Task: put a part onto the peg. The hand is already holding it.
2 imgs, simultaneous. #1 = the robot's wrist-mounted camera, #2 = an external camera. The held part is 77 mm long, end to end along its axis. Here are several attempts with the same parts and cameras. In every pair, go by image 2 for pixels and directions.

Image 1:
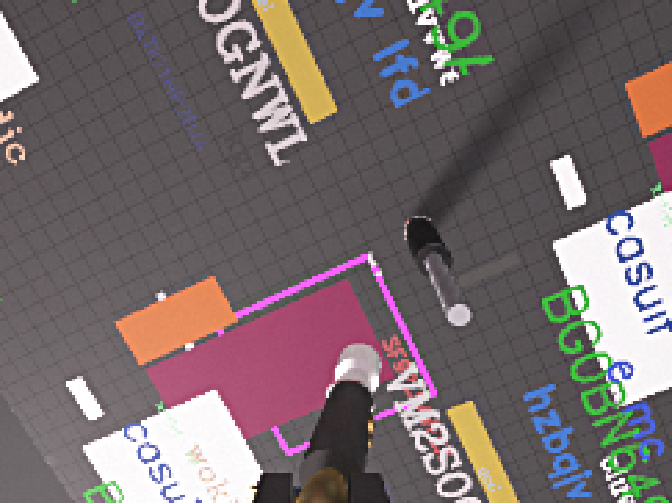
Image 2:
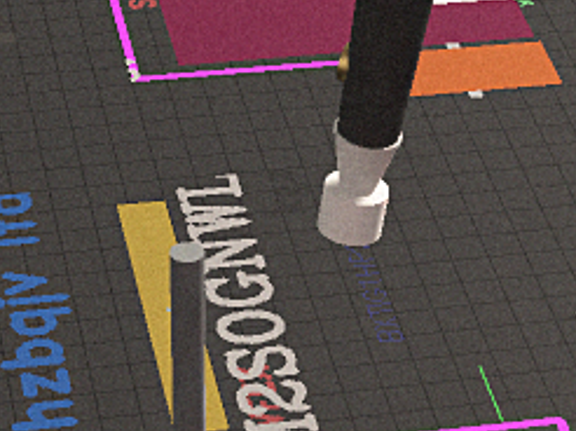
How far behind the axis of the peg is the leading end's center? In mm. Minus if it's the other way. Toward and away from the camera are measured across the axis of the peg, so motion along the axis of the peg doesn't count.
7

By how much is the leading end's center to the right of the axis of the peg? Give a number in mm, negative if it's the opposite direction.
31

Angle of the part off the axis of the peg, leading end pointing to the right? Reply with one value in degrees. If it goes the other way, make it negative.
-8
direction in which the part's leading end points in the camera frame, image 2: [-0.17, 0.76, 0.62]

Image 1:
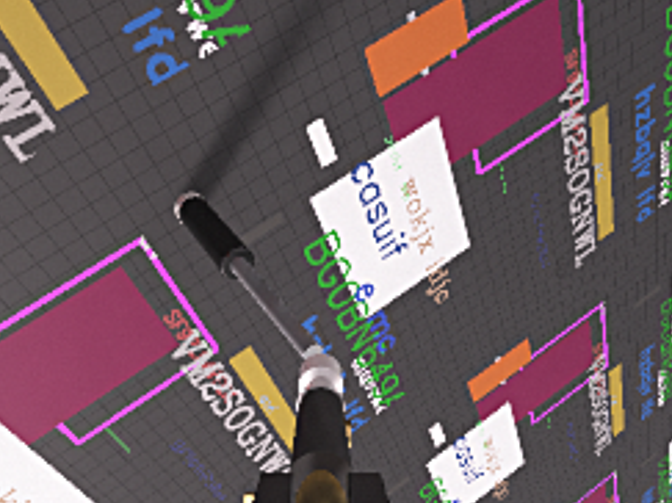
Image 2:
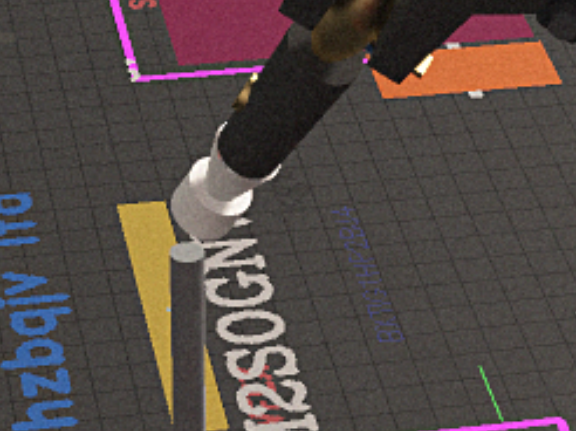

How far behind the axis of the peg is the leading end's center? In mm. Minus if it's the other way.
-2

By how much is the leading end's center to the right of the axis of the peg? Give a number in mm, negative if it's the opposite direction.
3

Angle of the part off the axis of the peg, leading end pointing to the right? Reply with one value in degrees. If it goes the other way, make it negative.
-23
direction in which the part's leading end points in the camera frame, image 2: [-0.44, 0.40, 0.80]

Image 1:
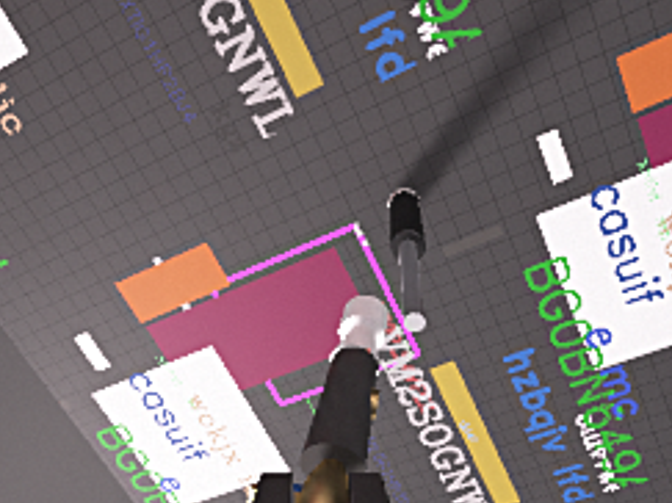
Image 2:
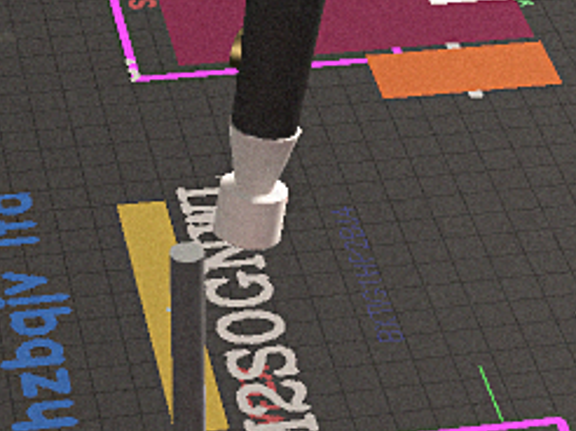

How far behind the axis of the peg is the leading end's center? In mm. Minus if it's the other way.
-13

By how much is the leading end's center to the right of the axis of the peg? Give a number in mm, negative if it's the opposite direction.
11

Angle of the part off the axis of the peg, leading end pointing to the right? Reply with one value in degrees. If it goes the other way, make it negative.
-8
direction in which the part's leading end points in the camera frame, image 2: [-0.18, 0.82, 0.54]

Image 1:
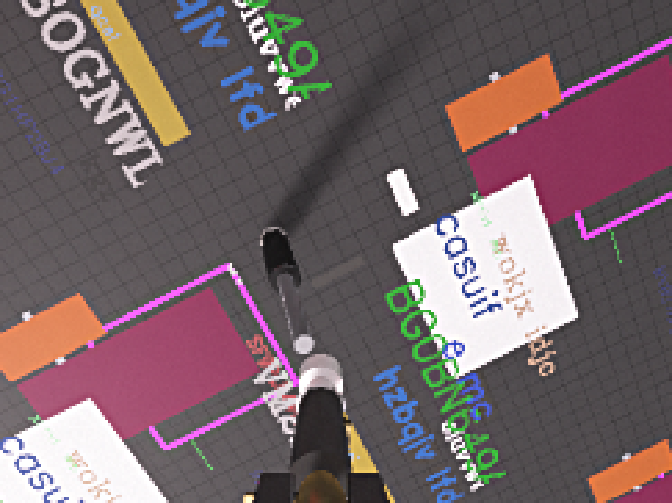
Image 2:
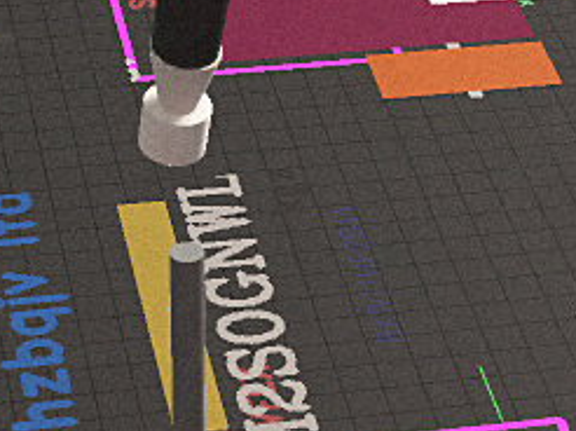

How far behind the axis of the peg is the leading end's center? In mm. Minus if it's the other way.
-3

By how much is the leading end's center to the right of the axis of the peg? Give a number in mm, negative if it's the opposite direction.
-3

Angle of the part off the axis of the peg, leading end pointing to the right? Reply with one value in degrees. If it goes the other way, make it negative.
-7
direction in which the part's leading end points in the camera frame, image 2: [-0.17, 0.67, 0.72]

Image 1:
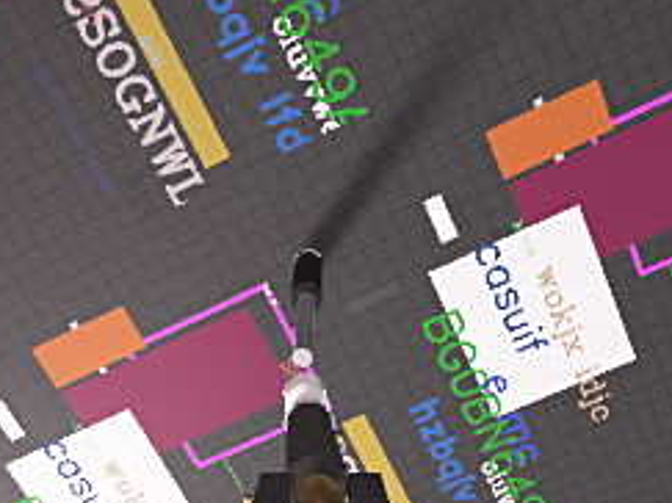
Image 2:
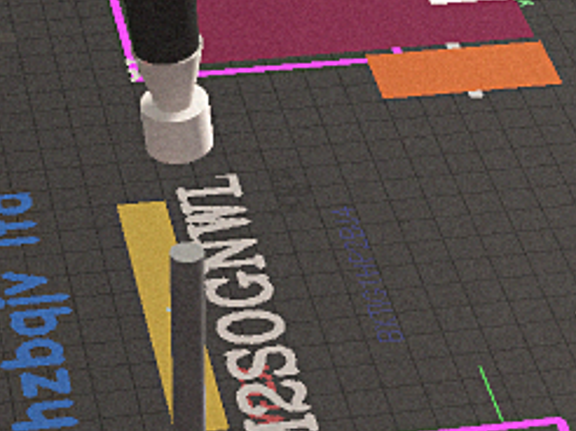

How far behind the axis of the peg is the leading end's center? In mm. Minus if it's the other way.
1

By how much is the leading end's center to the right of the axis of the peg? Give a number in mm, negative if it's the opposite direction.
-1

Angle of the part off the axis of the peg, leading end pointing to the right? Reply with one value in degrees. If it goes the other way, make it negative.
6
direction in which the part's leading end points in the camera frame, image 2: [0.05, 0.70, 0.72]
